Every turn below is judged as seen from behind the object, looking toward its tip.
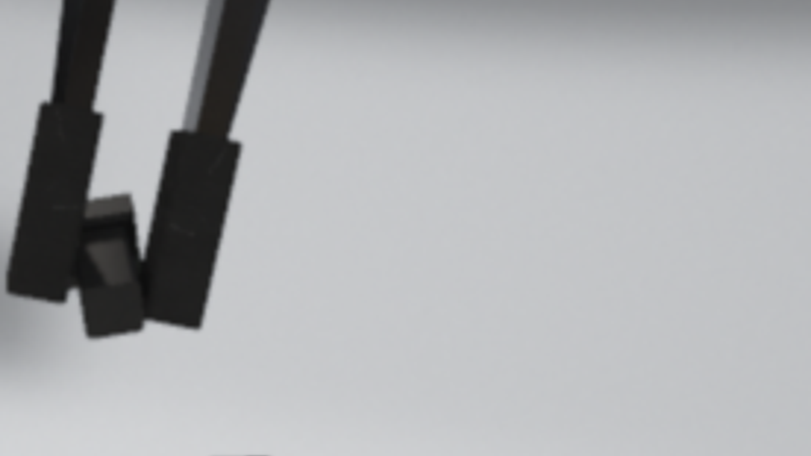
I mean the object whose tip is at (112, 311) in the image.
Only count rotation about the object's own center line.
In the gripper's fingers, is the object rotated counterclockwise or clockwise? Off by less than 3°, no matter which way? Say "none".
Clockwise
